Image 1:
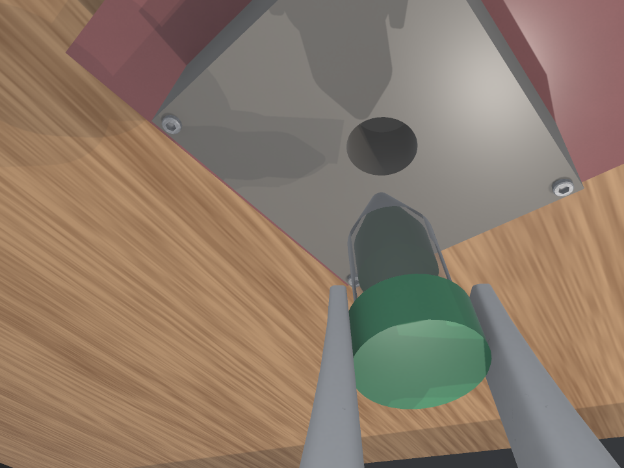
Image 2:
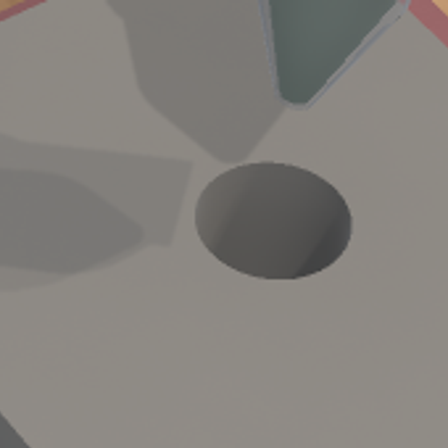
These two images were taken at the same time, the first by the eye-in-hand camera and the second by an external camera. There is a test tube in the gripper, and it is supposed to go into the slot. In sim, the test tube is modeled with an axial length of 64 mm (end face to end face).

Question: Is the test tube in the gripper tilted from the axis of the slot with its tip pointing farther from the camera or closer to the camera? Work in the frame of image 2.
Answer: Closer
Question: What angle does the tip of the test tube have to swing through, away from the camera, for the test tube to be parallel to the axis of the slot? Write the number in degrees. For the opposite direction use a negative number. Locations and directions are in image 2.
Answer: 10
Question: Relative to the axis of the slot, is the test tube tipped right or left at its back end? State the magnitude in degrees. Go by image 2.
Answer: 7 deg right
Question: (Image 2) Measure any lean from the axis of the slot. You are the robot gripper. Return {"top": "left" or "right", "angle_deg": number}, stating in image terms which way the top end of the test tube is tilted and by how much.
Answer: {"top": "right", "angle_deg": 7}
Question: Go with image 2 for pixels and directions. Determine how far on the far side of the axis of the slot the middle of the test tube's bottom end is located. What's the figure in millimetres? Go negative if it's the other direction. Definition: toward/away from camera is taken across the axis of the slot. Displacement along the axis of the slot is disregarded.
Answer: -0.4
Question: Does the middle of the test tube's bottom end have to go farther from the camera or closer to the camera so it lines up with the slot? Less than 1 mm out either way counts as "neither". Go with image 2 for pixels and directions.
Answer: neither
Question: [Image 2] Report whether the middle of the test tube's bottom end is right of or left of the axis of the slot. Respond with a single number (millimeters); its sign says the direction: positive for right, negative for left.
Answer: 0.1
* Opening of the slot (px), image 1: x=381, y=147
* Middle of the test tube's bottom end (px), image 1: x=380, y=200
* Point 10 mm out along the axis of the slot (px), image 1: x=381, y=165
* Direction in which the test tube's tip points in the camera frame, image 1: [-0.01, -0.59, 0.80]
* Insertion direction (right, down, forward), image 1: [0.11, -0.71, 0.69]
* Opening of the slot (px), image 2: x=273, y=220
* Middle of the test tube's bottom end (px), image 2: x=294, y=97
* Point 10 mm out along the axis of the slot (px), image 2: x=280, y=176
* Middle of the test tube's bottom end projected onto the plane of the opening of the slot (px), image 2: x=273, y=222
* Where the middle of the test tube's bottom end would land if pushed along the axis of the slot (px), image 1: x=381, y=148
